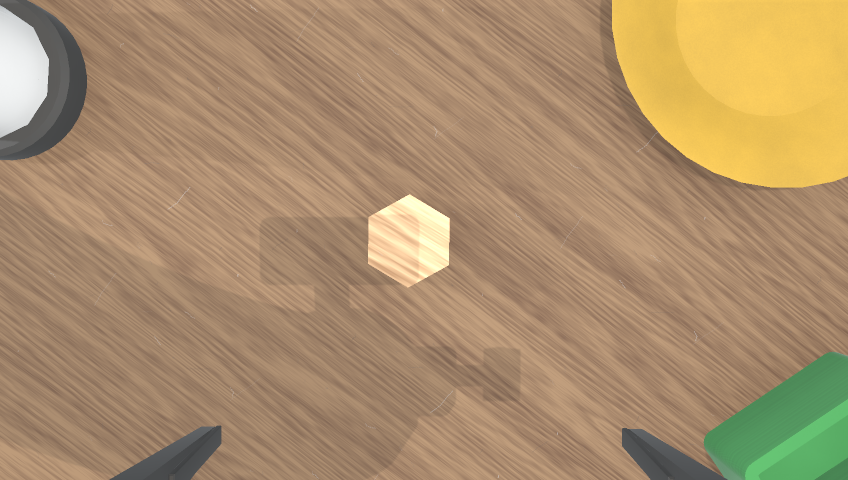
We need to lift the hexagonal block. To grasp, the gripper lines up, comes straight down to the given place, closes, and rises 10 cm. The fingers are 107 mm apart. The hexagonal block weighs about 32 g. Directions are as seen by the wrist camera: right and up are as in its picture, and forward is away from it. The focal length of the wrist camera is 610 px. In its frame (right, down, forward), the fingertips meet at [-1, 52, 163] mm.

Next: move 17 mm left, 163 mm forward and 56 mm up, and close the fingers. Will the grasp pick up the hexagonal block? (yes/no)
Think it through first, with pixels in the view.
Open fingertips: [291, 232] and [491, 233]
Their height above the table: 22 mm
Way in: clear.
The fingers overlap it by 14 mm from their tips.
Width at the pads: 41 mm
Once gripped, the pads press on it head-on.
Weight: about 32 g
Center of mass: [409, 239], 4 mm horizontally from the middle of where it's gripped
The pads can hold that.
Answer: yes
